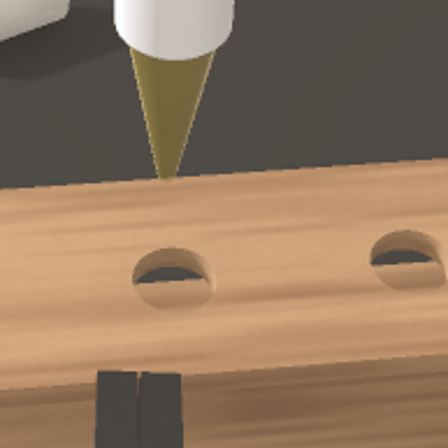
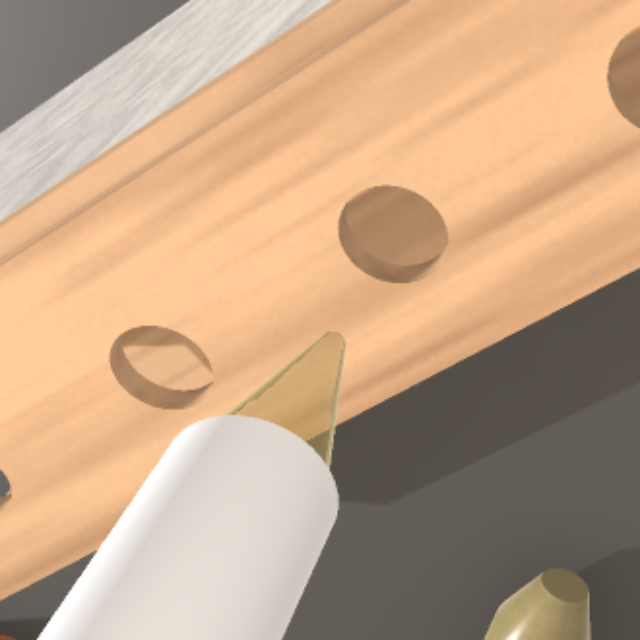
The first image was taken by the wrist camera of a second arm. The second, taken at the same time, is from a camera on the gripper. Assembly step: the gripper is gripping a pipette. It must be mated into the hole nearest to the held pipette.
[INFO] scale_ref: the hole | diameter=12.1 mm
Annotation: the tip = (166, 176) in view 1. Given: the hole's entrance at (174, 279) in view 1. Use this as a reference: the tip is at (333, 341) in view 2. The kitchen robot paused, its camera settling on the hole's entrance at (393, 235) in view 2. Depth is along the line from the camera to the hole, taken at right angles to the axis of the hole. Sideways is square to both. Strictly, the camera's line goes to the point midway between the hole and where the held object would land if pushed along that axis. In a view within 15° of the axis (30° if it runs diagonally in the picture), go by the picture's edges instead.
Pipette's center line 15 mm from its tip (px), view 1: (170, 83)
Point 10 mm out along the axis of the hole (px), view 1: (179, 230)
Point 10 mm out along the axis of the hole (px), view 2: (375, 282)
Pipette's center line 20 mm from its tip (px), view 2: (267, 460)
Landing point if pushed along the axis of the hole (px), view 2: (373, 240)
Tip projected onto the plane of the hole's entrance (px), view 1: (158, 277)
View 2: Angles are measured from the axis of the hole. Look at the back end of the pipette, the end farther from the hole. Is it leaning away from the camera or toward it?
Toward it
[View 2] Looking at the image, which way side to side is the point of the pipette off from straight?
Right
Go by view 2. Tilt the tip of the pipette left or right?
Left
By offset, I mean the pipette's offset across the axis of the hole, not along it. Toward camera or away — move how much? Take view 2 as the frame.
1.5 mm toward the camera.
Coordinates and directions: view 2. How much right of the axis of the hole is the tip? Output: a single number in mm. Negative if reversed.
-1.8
